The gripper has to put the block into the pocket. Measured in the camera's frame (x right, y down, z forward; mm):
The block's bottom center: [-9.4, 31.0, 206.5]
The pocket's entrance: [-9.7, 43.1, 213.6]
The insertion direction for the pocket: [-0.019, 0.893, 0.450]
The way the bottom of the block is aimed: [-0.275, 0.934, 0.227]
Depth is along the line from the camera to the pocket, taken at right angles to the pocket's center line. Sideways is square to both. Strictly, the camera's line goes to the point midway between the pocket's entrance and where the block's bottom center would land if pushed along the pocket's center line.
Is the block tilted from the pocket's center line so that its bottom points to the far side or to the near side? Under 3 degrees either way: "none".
Near side
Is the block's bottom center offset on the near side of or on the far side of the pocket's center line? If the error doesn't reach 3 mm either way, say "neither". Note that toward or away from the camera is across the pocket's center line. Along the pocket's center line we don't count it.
neither
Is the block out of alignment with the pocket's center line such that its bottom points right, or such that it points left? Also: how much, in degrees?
15 degrees left
